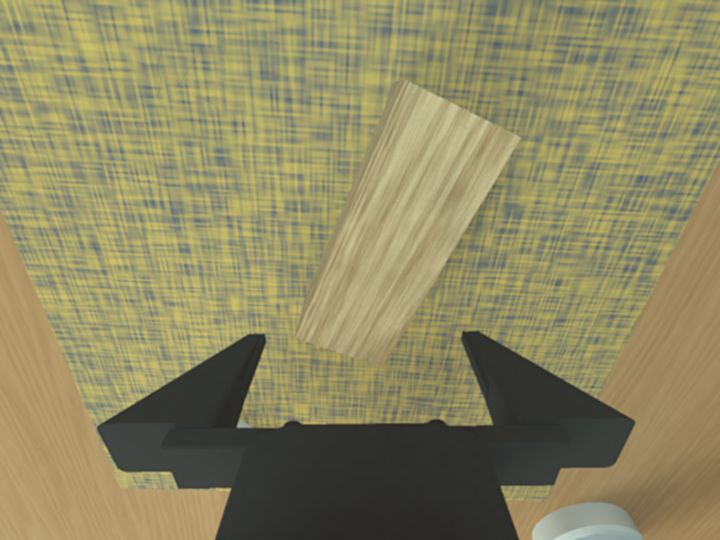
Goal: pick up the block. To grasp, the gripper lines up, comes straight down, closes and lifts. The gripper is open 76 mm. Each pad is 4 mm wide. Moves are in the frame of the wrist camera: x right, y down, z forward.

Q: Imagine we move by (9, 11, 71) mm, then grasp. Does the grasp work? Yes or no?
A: No

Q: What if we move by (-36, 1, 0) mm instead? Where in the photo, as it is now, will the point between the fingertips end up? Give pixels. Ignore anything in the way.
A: (270, 338)

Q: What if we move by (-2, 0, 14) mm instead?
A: (357, 330)

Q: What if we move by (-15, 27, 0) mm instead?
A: (324, 406)

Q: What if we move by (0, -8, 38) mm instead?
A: (362, 306)

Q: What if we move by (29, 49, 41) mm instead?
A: (420, 417)

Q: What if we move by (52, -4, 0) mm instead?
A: (498, 325)

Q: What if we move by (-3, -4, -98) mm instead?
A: (346, 469)

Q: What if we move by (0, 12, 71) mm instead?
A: (362, 334)
